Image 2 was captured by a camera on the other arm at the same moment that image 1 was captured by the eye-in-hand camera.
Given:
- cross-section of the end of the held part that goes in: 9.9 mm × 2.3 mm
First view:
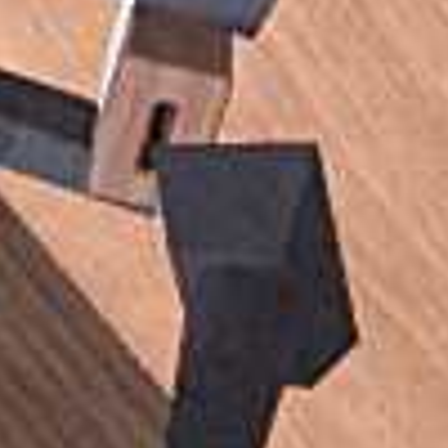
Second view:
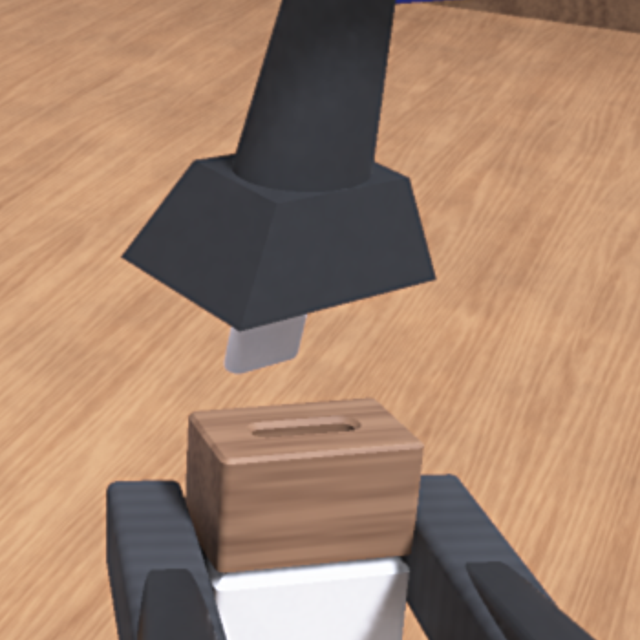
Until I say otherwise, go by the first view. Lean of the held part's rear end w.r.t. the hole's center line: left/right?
left
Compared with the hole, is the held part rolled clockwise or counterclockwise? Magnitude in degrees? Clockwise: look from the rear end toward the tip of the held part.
counterclockwise, 26 degrees
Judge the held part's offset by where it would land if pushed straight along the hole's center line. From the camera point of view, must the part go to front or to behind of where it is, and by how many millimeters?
To front, 3.3 mm
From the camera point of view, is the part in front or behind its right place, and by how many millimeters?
Behind, 3.3 mm
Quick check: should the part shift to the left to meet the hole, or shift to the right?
It should shift to the left.
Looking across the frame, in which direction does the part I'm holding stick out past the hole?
To the right.
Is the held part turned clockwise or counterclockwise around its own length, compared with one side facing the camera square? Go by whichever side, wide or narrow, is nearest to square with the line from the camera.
counterclockwise
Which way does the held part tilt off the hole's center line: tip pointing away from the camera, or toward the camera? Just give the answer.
toward
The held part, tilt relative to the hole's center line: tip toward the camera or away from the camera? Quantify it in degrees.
toward, 3 degrees
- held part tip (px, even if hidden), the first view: (273, 177)
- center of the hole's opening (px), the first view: (158, 140)
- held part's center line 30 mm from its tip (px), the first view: (225, 395)
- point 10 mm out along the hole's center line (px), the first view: (154, 200)
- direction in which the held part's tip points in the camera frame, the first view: [0.23, -0.50, 0.83]
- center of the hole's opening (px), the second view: (303, 426)
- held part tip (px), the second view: (260, 361)
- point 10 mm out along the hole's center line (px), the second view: (311, 326)
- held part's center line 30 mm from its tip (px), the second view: (323, 76)
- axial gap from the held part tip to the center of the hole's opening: 1.7 mm
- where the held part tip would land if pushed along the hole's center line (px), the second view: (259, 377)
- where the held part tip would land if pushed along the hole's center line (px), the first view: (273, 167)
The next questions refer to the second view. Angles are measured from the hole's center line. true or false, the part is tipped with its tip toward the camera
false
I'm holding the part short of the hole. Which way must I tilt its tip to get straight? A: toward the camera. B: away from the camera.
A
